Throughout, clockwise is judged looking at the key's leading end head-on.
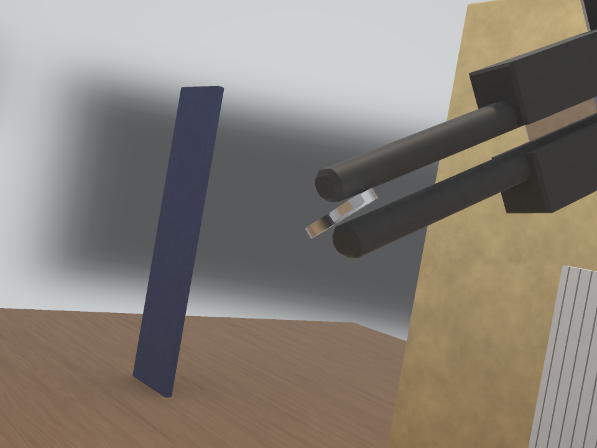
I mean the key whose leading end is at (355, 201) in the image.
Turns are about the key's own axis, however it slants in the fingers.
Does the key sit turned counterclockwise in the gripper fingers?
yes
